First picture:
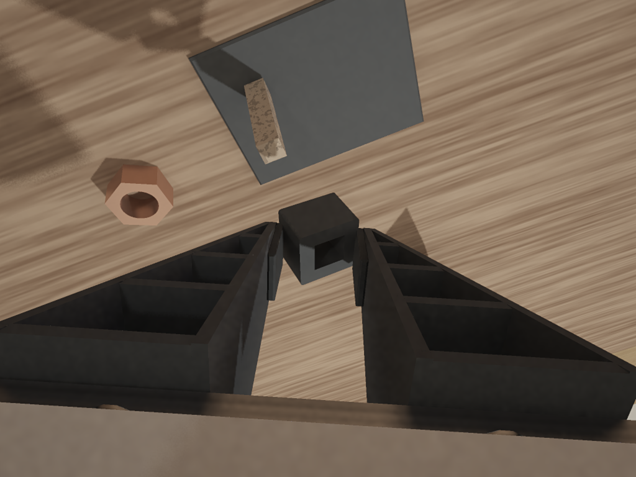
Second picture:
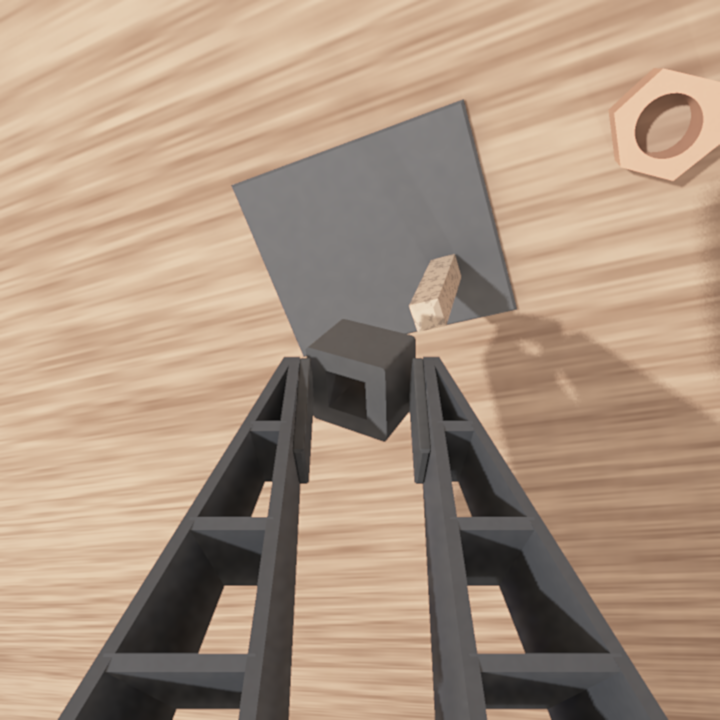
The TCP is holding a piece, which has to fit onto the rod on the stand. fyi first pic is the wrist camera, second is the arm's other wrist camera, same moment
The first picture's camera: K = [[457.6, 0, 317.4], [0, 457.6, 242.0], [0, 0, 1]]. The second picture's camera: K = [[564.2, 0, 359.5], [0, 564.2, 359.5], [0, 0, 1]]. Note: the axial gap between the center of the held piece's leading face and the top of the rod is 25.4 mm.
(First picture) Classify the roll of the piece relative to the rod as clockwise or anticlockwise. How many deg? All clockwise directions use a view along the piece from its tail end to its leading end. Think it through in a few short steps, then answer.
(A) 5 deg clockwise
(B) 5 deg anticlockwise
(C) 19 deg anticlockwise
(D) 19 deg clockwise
Across its leading end, its midline runs from (279, 233) to (333, 215)
Matched to the rod, that would run from (281, 240) to (332, 207)
So it's rolled about 19° clockwise
Answer: D
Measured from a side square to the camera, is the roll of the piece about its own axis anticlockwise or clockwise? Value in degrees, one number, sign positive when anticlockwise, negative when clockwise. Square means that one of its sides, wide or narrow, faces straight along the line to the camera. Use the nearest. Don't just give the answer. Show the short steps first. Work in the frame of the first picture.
Across its leading end, its midline runs from (279, 233) to (333, 215)
Square to the camera, that would run from (283, 242) to (331, 205)
So it's rolled about 27° clockwise
Answer: -27
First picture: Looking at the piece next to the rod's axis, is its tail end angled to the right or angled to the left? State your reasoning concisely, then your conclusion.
Leading end at (307, 224)
10 mm back along its center line: (327, 250)
If it were straight, that would be at (315, 255)
The difference has a component of 12.7 px to the right
At about 4.52 px/mm, that's 12.7 / 4.52 = 2.8 mm
Its tail end leans asin(2.8 / 10) = 16° that way, so its leading end points to the left
Answer: Right
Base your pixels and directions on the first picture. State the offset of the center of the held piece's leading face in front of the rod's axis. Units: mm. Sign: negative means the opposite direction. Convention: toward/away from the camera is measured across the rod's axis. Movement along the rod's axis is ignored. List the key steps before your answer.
The first picture: leading end at (307, 224), rod at (272, 154)
The second picture: leading end at (378, 362), rod at (426, 318)
Let g be the gap along the axis, d the offset away from the first picture's camera, and s the offset to the right in the first picture
s ≈ 4.2 mm
In the first picture it looks 17.4 mm out along the axis: 0.6 g + 0.8 d - 0.02 s = 17.4
In the second picture it looks 10.1 mm out along the axis: 0.42 g - 0.81 d + 0.41 s = 10.1
Solving: g = 25.4 mm, d = 2.8 mm
Answer: -2.8
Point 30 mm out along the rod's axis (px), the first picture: (291, 234)
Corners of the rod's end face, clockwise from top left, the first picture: (262, 151), (276, 145), (281, 156), (268, 162)
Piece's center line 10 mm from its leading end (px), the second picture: (349, 392)
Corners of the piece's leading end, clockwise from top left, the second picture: (341, 317), (416, 335), (416, 406), (346, 385)
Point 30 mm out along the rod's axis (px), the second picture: (399, 388)
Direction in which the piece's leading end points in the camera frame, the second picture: [0.50, -0.48, 0.72]
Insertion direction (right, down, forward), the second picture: [0.25, -0.45, 0.85]
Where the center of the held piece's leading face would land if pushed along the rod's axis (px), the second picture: (405, 307)
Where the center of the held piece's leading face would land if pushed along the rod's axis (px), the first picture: (289, 158)
